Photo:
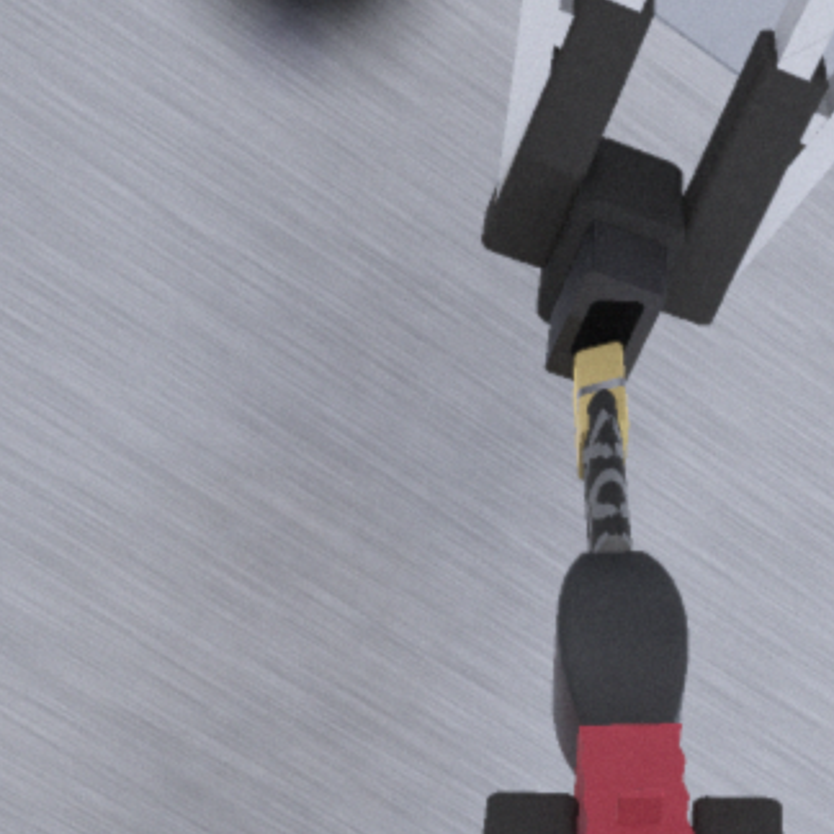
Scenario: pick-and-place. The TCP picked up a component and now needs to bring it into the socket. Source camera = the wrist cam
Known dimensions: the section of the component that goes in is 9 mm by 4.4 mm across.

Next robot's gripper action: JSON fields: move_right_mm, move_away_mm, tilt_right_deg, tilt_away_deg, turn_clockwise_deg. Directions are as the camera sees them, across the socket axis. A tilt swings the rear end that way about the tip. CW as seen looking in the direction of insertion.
{"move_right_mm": 0.5, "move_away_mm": -4.3, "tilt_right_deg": -6, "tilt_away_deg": -7, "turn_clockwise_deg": 18}
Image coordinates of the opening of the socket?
(604, 334)
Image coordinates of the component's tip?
(596, 375)
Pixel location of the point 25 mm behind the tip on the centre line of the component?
(611, 571)
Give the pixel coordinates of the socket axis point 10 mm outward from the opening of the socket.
(599, 397)
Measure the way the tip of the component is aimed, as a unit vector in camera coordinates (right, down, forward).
[-0.14, -0.73, 0.67]
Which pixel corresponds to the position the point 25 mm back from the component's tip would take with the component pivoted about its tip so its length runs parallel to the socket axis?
(583, 546)
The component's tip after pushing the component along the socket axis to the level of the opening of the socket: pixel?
(596, 370)
